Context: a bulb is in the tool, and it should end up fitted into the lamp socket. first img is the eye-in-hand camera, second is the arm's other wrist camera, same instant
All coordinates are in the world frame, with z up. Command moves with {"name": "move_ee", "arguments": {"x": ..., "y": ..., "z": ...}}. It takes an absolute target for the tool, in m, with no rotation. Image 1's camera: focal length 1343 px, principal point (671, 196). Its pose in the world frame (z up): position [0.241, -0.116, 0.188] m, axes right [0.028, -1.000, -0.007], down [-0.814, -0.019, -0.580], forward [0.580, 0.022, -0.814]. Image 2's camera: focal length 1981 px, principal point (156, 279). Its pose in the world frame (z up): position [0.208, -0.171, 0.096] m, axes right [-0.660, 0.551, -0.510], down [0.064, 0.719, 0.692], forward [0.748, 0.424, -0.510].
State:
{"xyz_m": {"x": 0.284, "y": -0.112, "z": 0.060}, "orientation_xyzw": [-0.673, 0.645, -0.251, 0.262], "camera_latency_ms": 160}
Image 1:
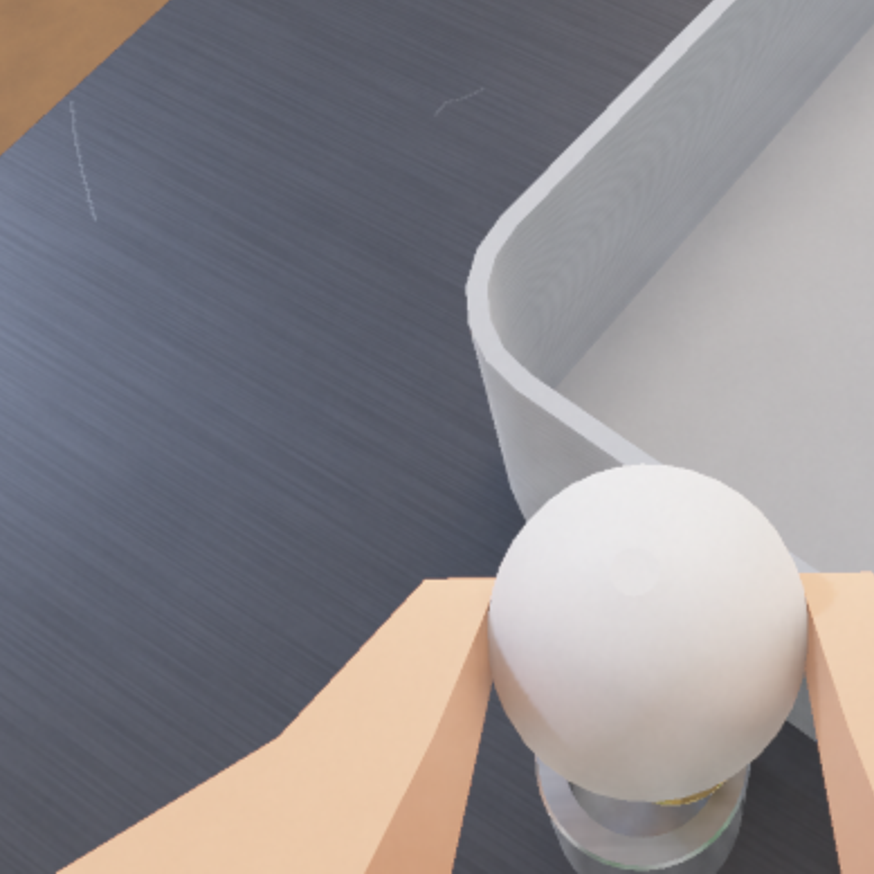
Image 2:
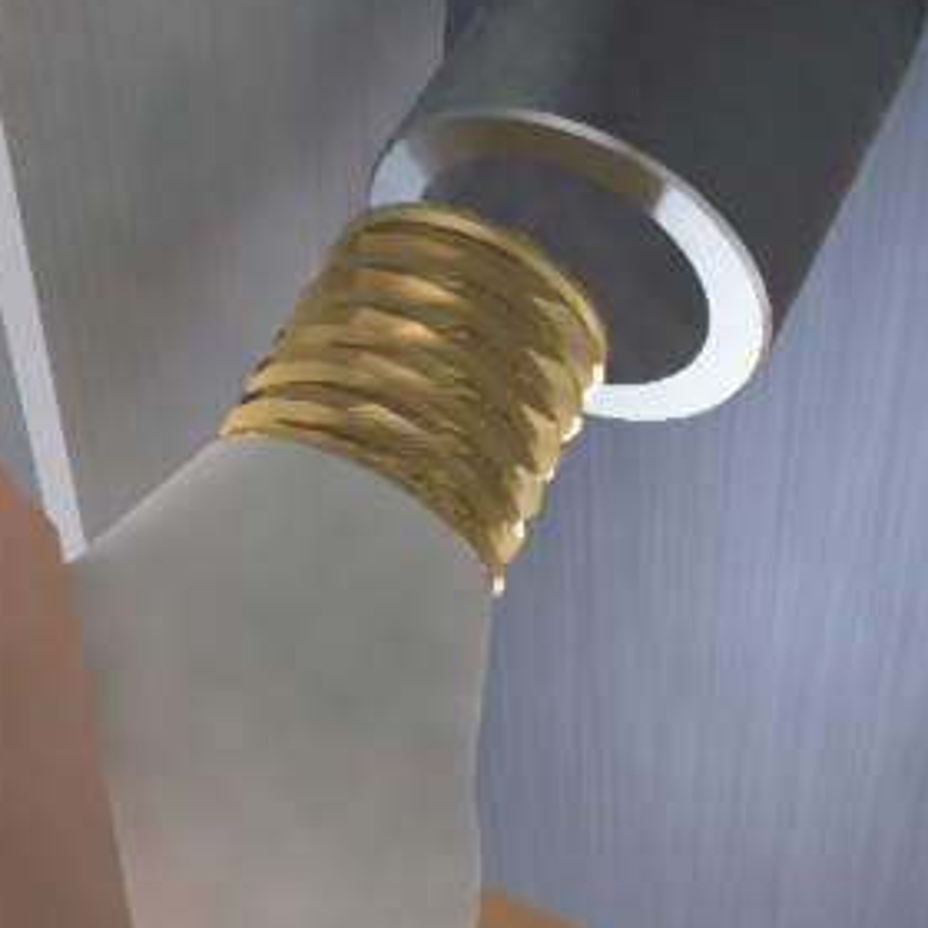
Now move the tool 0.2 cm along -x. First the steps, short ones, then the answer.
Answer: Now at {"x": 0.284, "y": -0.112, "z": 0.060}
Move by {"x": -0.002, "y": 0.000, "z": 0.000}
x: 0.284 - 0.002 = 0.282
y: -0.112 + 0.000 = -0.112
z: 0.060 + 0.000 = 0.060
Final answer: {"name": "move_ee", "arguments": {"x": 0.282, "y": -0.112, "z": 0.060}}

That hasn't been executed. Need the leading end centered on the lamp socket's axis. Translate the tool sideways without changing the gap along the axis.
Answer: {"name": "move_ee", "arguments": {"x": 0.283, "y": -0.109, "z": 0.060}}
